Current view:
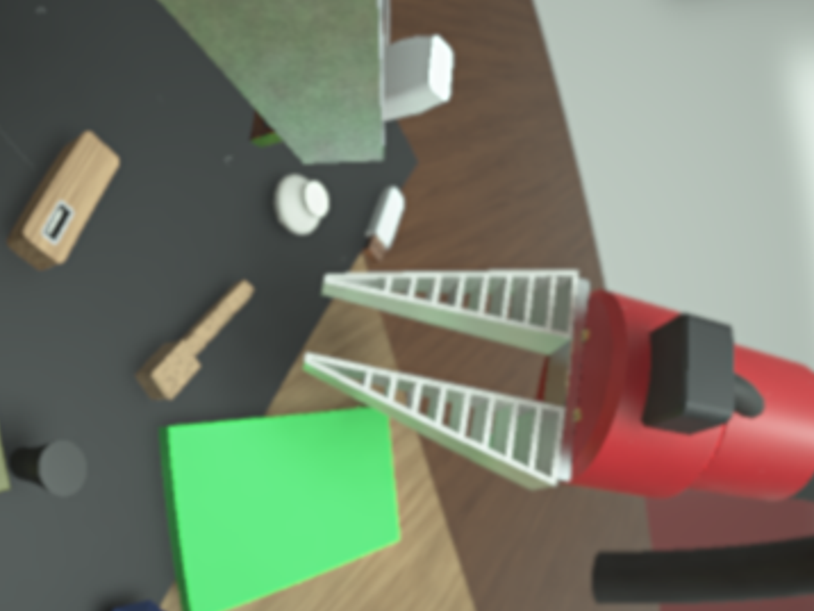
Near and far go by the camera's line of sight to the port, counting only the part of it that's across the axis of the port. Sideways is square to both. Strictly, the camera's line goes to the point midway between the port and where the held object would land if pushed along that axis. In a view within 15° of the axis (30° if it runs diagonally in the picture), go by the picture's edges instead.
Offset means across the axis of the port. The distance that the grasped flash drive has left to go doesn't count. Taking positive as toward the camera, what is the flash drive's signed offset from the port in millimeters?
-9 mm
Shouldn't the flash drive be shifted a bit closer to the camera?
Yes
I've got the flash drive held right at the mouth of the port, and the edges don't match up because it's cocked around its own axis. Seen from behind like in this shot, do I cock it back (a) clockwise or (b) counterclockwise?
a
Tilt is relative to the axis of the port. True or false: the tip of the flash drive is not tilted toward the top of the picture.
False
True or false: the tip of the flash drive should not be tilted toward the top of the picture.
True
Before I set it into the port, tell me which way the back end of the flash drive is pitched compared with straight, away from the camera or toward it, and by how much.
Toward the camera by 5°
